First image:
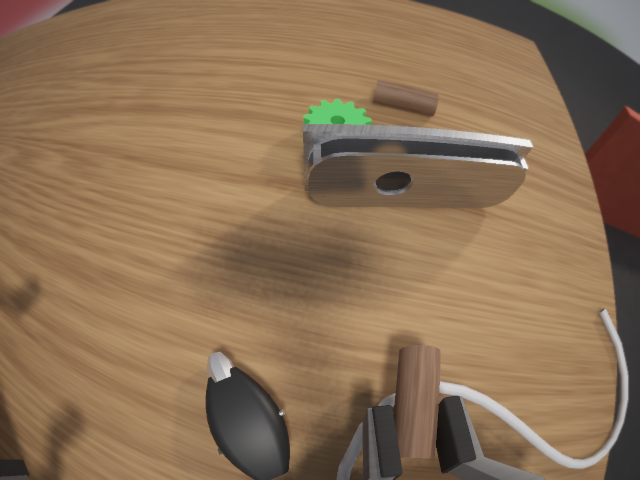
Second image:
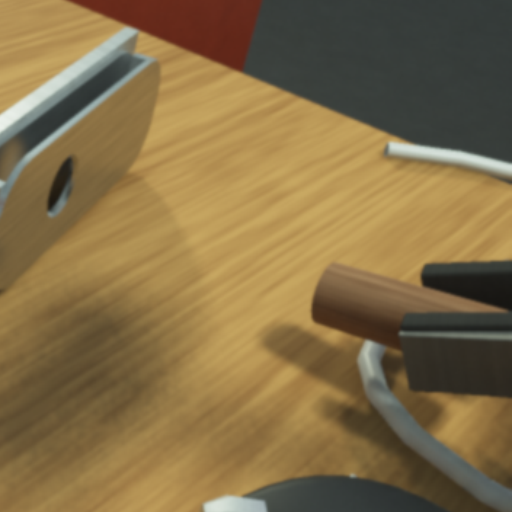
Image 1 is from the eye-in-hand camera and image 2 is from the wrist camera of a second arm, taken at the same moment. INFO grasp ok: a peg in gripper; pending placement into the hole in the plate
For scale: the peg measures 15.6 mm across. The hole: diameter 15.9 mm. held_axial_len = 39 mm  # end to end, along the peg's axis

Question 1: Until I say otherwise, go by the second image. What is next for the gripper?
Tilt the peg's tail end 4 deg toward the bottom of the picture and 16 deg away from the viewer, pivoting on its leading end. Move the peg 2.2 mm toward the top of the picture and 4.2 mm toward the viewer. Then guide it straight in.
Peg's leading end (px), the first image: (419, 352)
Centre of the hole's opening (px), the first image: (393, 184)
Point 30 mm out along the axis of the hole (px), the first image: (404, 246)
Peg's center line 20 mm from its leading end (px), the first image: (416, 404)
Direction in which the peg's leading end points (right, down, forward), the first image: [0.17, -0.78, 0.60]
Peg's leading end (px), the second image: (326, 292)
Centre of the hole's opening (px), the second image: (62, 185)
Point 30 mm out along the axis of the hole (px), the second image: (167, 224)
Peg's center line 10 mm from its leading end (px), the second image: (367, 305)
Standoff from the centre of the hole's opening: 71.0 mm
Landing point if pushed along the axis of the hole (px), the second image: (64, 195)
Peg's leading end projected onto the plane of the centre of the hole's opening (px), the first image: (397, 189)
